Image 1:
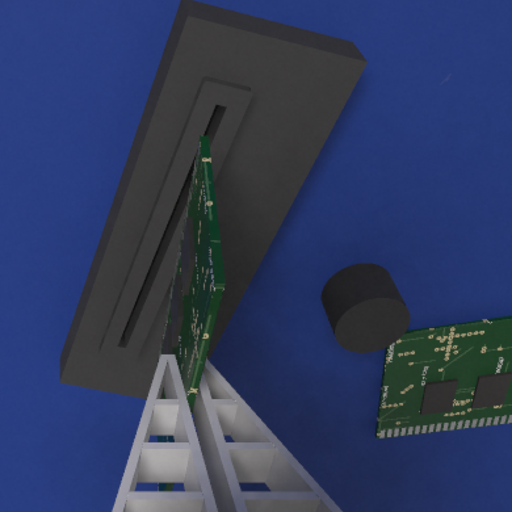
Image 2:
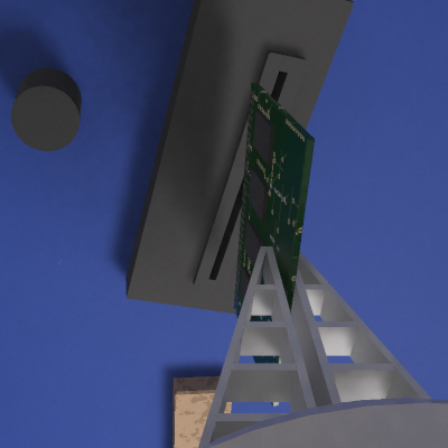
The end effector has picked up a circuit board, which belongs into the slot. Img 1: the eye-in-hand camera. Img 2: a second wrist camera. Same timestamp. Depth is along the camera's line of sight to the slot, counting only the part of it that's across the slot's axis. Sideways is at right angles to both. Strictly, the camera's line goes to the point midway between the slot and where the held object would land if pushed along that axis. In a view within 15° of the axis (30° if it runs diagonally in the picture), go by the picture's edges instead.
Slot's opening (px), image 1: (164, 242)
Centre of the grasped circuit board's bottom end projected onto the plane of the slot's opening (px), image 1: (173, 242)
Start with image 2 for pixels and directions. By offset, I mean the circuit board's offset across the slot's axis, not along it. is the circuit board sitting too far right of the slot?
no
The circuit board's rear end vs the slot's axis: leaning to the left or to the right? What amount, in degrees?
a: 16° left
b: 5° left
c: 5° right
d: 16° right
c
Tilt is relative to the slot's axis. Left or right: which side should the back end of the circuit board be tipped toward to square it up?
Left
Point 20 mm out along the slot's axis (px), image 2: (257, 222)
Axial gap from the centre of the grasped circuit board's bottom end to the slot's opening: 11 mm
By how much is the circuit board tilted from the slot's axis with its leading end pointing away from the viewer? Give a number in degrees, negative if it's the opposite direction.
3
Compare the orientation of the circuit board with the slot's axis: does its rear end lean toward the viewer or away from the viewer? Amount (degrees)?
3° toward
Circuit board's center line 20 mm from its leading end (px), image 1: (181, 334)
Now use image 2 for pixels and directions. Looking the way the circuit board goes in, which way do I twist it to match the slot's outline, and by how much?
Clockwise, 12°
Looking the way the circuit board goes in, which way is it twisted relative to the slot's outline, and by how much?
Counterclockwise, 12°
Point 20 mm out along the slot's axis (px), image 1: (173, 294)
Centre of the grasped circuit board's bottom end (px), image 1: (178, 271)
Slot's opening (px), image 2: (244, 186)
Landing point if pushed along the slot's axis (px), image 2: (237, 186)
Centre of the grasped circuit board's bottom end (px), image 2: (244, 206)
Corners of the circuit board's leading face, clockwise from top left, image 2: (250, 87), (257, 87), (239, 304), (233, 304)
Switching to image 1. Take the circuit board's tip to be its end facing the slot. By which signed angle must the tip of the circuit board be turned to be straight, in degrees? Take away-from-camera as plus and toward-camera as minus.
+4°
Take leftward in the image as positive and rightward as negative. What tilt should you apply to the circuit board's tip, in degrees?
4°
